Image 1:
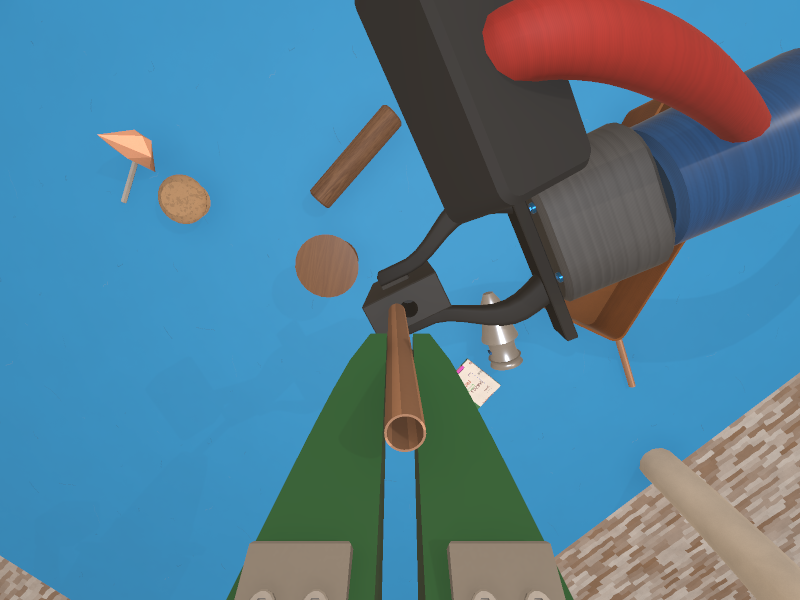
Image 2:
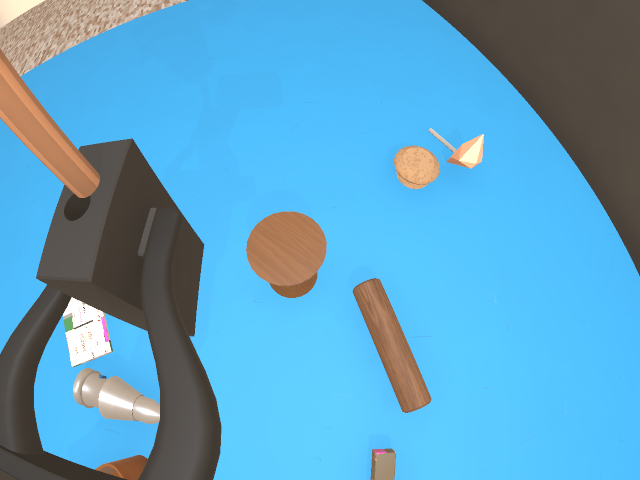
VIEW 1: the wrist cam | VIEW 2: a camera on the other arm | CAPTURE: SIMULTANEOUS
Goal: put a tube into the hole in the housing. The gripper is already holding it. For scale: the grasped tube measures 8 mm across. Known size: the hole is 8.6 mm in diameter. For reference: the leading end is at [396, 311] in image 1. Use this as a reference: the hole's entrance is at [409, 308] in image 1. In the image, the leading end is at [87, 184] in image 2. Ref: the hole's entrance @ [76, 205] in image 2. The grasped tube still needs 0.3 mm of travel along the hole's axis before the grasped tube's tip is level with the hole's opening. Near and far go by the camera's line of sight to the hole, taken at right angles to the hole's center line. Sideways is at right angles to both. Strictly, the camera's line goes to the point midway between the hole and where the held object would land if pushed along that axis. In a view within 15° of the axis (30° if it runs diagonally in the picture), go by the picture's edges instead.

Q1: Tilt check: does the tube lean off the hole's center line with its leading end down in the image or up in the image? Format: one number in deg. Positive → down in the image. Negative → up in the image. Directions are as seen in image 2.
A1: -1
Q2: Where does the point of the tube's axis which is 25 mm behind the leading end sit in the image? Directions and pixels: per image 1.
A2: [397, 326]
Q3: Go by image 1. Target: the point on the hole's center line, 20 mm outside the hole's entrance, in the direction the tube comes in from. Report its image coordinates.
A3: [410, 320]
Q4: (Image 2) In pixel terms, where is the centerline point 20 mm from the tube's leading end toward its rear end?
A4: [42, 135]
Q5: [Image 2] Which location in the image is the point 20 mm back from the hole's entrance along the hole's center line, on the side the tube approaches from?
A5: [28, 157]
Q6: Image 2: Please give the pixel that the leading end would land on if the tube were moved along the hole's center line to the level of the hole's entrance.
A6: [87, 184]
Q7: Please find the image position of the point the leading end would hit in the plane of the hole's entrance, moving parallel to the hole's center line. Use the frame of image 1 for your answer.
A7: [396, 311]
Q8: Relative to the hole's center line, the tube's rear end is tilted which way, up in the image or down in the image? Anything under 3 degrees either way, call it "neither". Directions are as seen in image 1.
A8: neither
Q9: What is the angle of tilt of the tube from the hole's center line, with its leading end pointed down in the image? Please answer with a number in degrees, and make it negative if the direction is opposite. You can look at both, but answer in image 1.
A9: 1
